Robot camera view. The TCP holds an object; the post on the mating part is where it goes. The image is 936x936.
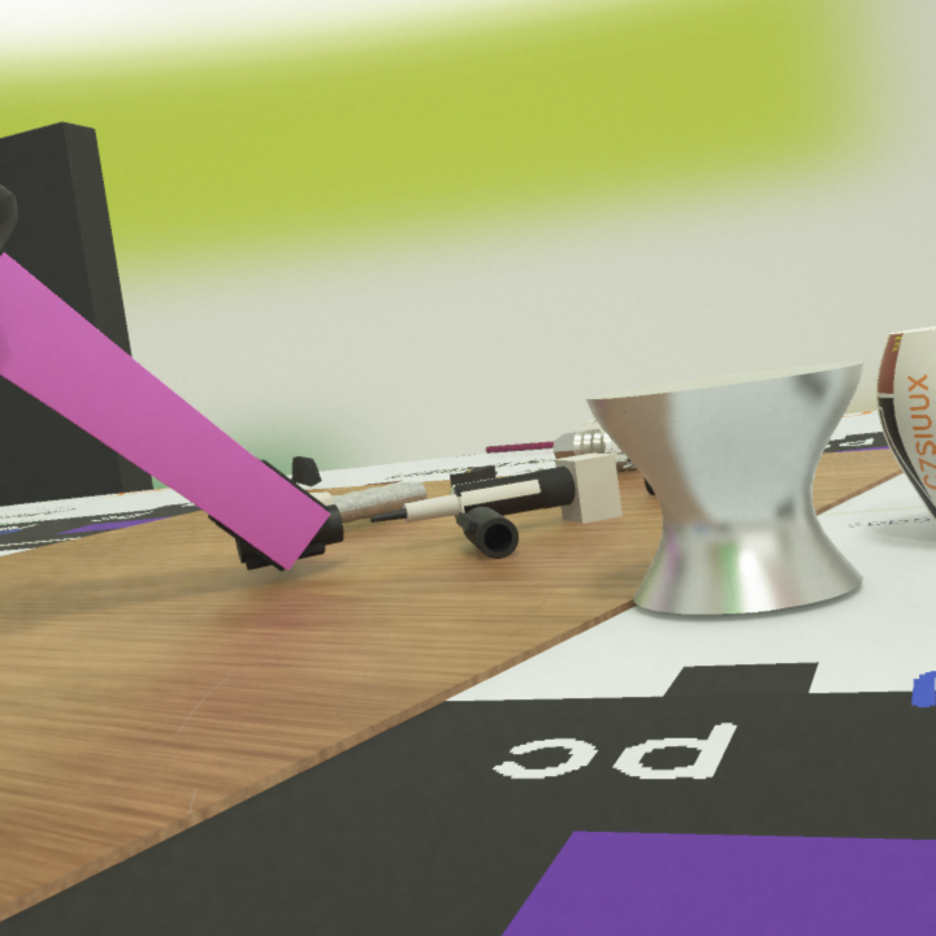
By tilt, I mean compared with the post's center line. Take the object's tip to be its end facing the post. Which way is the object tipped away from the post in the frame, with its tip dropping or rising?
rising
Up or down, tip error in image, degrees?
Up 2.1°
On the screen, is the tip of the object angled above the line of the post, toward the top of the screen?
Yes
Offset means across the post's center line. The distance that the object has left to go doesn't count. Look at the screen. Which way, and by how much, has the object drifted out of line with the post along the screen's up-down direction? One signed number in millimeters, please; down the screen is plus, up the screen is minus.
-1 mm
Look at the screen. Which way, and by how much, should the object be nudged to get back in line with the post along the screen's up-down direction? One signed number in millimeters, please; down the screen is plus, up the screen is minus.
+1 mm
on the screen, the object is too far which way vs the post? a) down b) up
b
